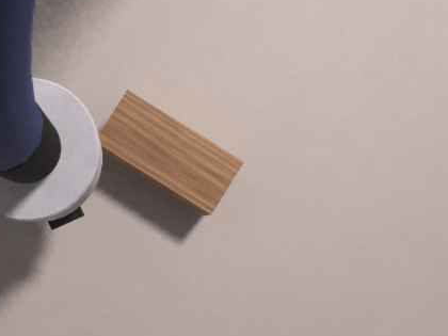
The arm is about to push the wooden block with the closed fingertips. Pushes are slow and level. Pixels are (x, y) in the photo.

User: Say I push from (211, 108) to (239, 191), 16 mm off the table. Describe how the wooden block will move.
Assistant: It slides, and turns clockwise by about 20° (seen from above).
